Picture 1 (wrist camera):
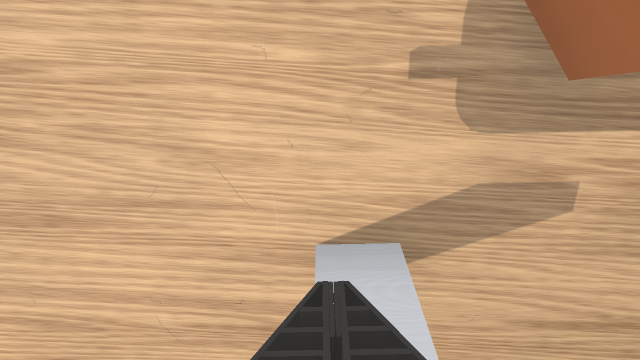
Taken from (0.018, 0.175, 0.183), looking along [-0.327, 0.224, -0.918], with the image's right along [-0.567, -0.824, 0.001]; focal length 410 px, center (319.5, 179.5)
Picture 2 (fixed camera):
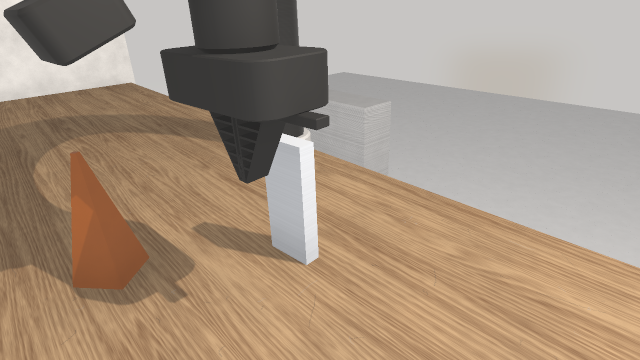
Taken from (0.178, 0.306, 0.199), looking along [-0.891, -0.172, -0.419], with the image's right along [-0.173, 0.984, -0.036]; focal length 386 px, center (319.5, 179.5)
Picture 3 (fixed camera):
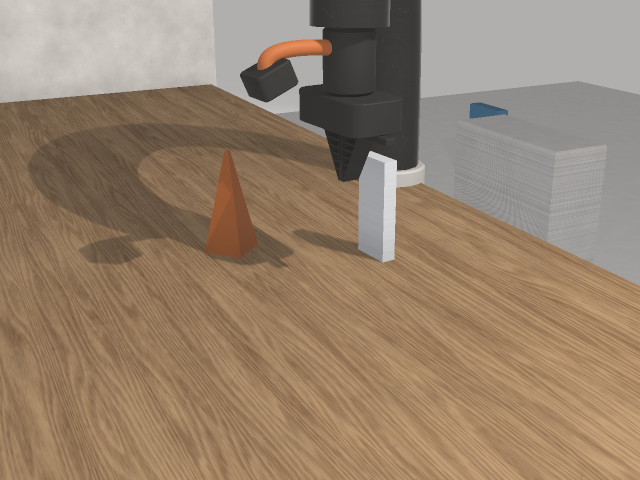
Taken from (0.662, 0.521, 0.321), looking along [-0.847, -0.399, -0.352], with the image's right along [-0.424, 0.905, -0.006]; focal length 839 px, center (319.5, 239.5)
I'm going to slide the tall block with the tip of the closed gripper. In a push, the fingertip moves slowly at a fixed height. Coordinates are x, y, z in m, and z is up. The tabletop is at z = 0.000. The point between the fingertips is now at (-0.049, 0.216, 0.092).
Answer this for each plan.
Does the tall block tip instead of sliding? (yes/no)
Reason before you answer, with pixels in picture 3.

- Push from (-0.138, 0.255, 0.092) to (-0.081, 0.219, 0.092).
Center of mass: (376, 206)
Path: (417, 161) to (364, 171)
The push is 0.092 m up, and the edge of the base is 0.007 m past the center of mass.
Tipping takes table friction over about 0.1, and most tables have more.
Answer: yes
